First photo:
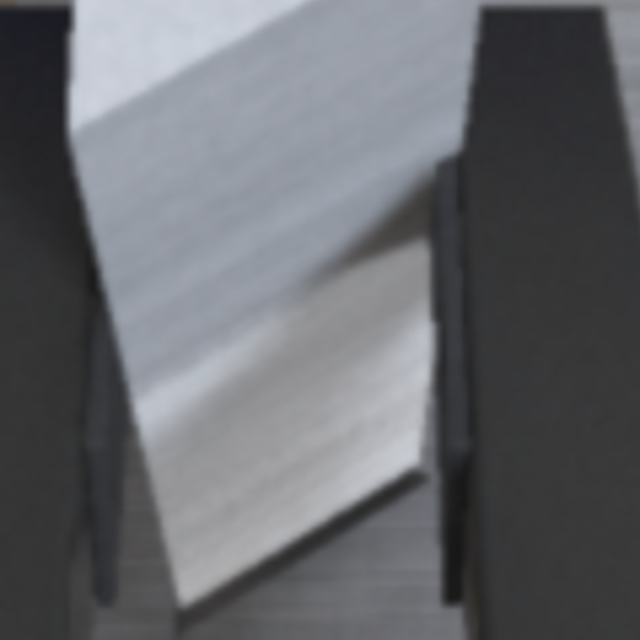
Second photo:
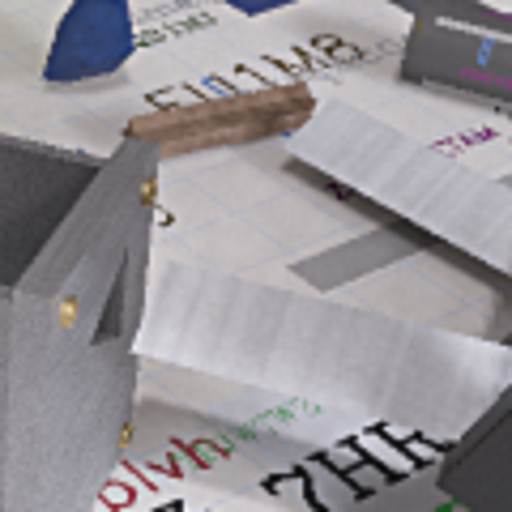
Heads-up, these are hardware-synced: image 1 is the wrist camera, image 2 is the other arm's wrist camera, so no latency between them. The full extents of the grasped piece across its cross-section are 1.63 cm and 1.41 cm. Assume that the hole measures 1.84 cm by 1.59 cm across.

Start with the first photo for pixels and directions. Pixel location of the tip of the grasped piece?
(263, 462)

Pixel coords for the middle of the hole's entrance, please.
(263, 478)

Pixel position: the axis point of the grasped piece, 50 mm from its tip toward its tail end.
(244, 223)

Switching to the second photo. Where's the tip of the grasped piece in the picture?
(151, 317)

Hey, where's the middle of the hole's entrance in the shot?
(113, 309)

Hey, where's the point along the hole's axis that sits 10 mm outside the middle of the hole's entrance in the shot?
(173, 325)

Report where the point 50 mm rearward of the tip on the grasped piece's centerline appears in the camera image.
(475, 404)

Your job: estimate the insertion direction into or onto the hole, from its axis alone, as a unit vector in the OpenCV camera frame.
[-0.91, -0.27, 0.30]

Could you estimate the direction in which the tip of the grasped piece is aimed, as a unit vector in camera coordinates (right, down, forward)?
[-0.91, -0.27, 0.30]

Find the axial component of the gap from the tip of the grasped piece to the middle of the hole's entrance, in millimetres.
6.3 mm

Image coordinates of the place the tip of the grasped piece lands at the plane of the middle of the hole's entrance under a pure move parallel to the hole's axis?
(113, 307)

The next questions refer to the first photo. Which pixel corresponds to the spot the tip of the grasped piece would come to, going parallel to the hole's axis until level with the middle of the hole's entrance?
(265, 484)
